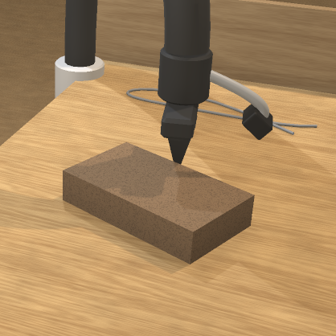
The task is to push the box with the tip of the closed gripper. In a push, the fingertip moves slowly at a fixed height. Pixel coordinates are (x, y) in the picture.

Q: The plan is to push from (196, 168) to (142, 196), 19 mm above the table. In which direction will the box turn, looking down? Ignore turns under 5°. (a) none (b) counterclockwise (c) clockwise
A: b
